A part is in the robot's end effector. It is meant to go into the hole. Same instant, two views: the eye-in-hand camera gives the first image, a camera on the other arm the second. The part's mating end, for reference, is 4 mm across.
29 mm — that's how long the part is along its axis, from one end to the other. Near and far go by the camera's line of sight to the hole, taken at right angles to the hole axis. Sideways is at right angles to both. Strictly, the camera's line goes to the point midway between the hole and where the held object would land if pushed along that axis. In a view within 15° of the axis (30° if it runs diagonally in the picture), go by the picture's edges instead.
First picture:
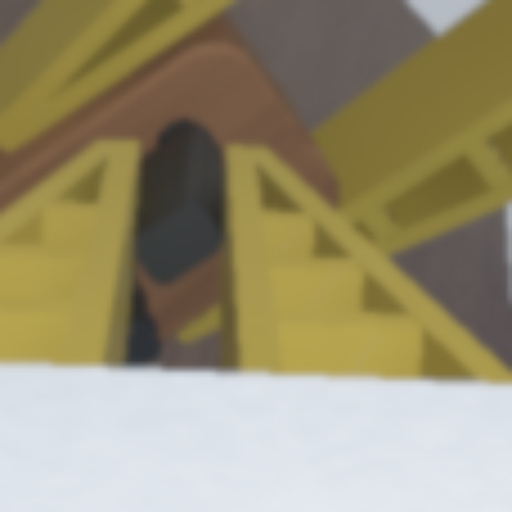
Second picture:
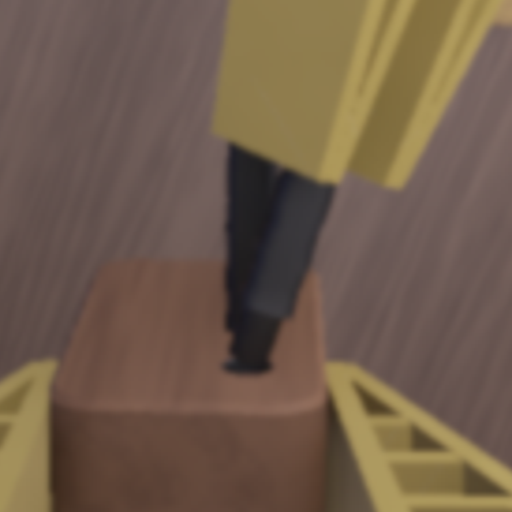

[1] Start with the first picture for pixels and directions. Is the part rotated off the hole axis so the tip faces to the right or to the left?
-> Right

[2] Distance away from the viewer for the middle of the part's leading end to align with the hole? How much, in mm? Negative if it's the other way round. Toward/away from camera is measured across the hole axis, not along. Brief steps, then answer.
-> The first picture: tip at (182, 146), hole at (181, 142)
The second picture: tip at (247, 358), hole at (247, 366)
Let g be the gap along the axis, d the offset away from the first picture's camera, and s the offset to the right in the first picture
s ≈ -0.1 mm
In the first picture it looks 0.4 mm out along the axis: 0.5 g + 0.87 d = 0.4
In the second picture it looks 0.7 mm out along the axis: 0.94 g + 0.07 d - 0.34 s = 0.7
Solving: g = 0.7 mm, d = 0.1 mm
Answer: -0.1

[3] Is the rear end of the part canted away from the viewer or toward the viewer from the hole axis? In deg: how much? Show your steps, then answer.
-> If it were straight, the part would be seen about 30° from end-on
It's seen about 15° from end-on
Its rear end leans 30 - 15 = 15° toward the viewer, so its tip points away from the viewer
Answer: 15 degrees toward

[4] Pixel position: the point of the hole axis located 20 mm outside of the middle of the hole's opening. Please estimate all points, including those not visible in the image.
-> (230, 249)

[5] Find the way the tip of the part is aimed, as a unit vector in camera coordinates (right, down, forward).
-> [-0.03, -0.15, 0.99]

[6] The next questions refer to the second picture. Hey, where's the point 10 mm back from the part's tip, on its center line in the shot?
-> (281, 257)

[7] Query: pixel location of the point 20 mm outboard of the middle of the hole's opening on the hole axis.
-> (250, 154)

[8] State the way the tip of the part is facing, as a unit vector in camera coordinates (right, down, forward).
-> [-0.31, 0.93, 0.17]

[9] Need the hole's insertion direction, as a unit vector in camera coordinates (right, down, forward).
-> [-0.02, 0.97, 0.25]

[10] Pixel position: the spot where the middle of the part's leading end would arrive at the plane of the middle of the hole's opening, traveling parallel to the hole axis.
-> (247, 365)

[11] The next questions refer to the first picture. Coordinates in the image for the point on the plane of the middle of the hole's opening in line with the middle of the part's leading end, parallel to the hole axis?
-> (181, 142)
